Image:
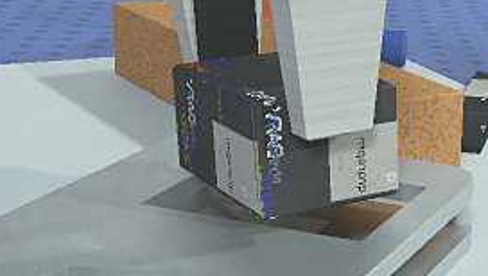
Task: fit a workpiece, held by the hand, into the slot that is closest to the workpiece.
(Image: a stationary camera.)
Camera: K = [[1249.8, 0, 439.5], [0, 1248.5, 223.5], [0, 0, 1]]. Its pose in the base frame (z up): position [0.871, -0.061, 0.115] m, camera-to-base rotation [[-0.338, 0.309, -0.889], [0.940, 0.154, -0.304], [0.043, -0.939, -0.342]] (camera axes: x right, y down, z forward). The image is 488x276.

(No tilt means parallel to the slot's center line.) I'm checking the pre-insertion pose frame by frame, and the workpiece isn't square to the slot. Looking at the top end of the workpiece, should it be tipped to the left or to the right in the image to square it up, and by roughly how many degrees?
To the right, about 2.8°
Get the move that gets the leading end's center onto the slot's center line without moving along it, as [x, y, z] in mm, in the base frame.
[1.8, 1.7, 0.0]
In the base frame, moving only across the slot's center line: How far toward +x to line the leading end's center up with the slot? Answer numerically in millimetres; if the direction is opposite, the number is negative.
+1.8
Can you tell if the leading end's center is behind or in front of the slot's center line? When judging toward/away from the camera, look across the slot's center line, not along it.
Behind
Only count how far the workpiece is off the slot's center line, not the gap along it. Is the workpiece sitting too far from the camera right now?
Yes
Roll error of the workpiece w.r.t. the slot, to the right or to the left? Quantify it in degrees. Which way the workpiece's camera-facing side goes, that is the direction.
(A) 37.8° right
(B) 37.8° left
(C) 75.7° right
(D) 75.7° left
B
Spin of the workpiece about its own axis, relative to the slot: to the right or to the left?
Left
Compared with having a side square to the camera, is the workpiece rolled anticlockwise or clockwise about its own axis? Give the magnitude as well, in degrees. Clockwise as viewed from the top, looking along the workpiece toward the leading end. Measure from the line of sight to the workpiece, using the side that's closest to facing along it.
Anticlockwise, 24.9°
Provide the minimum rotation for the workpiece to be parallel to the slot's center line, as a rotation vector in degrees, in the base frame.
[-3, 0, 0]
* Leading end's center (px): (285,181)
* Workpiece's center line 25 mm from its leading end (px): (280,78)
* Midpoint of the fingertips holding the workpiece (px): (274,108)
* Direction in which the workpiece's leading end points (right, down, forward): [0.01, 0.94, 0.33]
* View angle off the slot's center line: 71.1°
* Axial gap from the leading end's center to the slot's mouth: 2.6 mm
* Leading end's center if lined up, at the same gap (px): (288,184)
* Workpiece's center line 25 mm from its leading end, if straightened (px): (285,78)
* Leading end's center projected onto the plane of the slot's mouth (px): (285,191)
